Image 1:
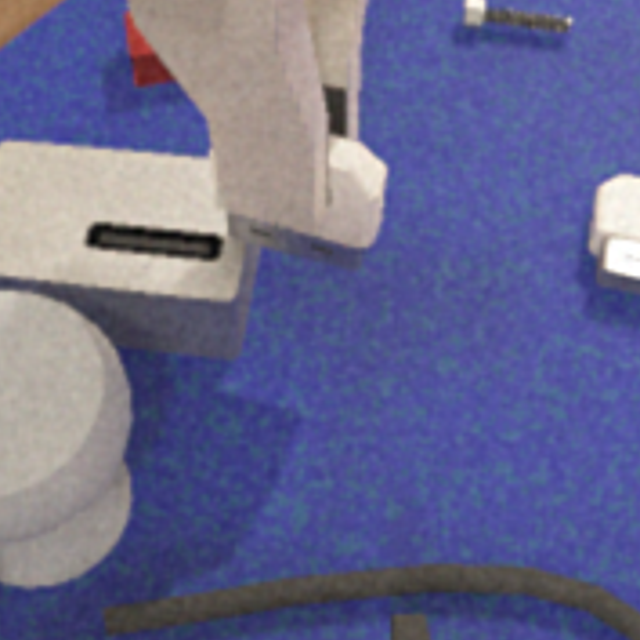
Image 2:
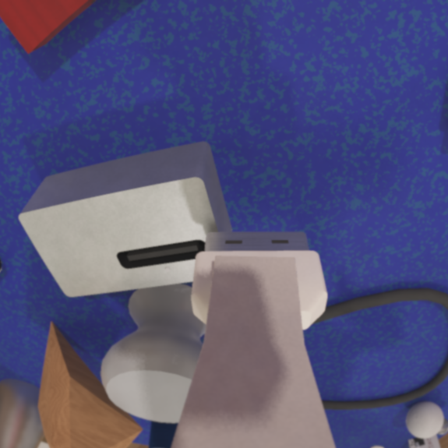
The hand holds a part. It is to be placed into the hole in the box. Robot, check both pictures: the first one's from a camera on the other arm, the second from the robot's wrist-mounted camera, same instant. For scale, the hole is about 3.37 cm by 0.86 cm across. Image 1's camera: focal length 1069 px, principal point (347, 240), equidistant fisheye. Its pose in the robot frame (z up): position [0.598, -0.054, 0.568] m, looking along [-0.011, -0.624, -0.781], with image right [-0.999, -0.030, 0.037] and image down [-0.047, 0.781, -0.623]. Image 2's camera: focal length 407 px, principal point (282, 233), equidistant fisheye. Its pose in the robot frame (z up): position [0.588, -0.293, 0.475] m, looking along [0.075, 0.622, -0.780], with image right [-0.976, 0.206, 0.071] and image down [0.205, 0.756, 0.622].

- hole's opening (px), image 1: (153, 241)
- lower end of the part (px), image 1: (296, 242)
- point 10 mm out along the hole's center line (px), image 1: (148, 214)
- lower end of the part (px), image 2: (256, 240)
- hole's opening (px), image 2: (161, 254)
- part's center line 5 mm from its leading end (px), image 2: (256, 250)
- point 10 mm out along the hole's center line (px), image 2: (157, 274)
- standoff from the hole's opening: 2.6 mm
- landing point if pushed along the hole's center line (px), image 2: (256, 235)
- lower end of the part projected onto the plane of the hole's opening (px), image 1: (296, 249)
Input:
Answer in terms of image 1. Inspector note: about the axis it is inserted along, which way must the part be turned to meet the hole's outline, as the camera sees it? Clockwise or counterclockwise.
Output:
counterclockwise
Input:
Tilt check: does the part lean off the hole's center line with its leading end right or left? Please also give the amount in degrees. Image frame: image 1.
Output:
0°
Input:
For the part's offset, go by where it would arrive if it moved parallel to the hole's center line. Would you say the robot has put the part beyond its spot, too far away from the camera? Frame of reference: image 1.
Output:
No
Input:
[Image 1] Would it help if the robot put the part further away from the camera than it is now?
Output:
Yes
